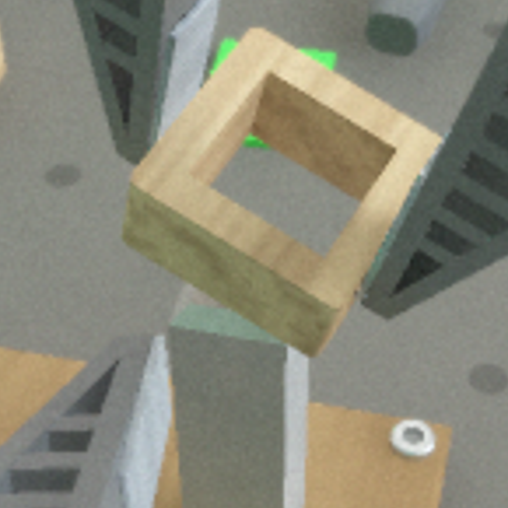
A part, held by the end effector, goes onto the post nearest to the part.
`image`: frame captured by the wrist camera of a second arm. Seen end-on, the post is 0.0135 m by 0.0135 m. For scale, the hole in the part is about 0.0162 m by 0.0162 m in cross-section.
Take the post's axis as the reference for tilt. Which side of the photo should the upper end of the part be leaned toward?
The left.
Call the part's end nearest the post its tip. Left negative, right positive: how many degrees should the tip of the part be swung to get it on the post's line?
10°
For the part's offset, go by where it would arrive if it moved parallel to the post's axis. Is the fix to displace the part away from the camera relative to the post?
No
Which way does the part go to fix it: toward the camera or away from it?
Toward the camera, 2.9 mm.
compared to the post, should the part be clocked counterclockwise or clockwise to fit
counterclockwise
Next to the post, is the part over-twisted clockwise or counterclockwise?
clockwise
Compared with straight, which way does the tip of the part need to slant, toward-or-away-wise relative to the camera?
Toward the camera
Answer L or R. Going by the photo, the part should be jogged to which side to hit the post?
L
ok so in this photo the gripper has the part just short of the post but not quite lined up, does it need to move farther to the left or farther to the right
farther to the left
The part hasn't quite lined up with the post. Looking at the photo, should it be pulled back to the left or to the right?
It should be pulled back to the left.
